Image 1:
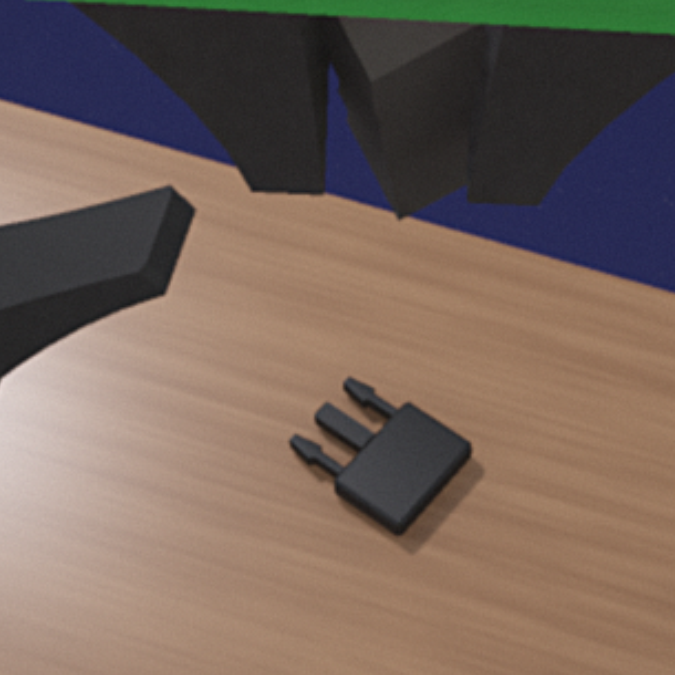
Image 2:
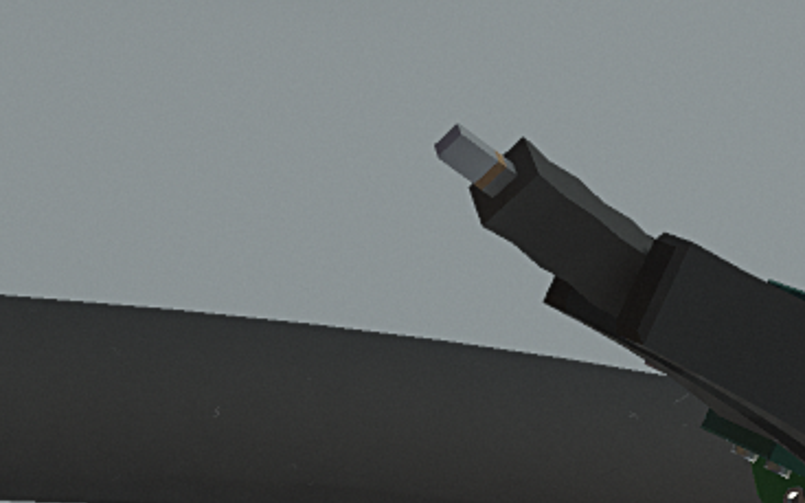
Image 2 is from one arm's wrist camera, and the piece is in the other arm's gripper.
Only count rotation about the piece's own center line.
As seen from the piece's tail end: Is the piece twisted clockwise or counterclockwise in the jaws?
Counterclockwise
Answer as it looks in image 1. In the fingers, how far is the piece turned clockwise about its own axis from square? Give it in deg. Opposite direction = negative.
-29.9
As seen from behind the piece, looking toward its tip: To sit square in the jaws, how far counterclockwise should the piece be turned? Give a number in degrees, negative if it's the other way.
-29.9
